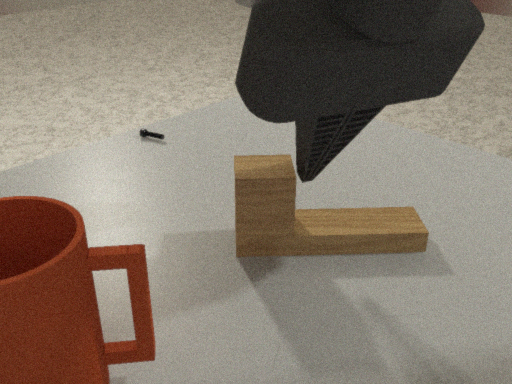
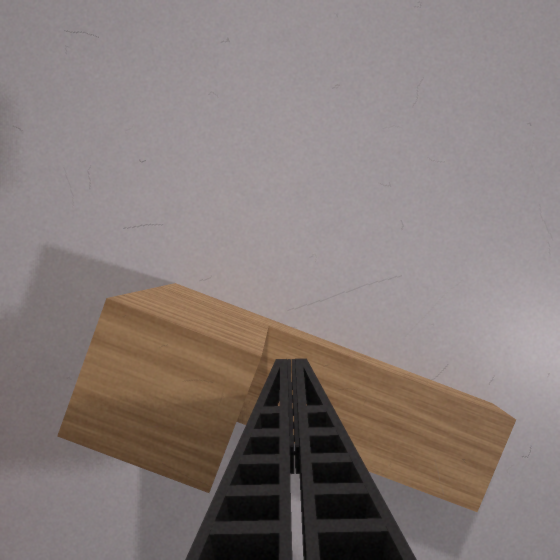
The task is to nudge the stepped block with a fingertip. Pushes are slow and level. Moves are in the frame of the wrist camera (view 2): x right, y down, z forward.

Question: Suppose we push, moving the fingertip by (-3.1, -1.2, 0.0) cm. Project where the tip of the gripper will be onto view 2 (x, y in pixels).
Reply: (191, 332)

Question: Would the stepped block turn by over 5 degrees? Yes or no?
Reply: Yes

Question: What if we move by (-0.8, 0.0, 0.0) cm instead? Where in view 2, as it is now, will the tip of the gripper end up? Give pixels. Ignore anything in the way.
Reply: (266, 372)

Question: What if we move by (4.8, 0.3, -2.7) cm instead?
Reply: (496, 410)

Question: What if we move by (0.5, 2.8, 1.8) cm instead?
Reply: (303, 439)
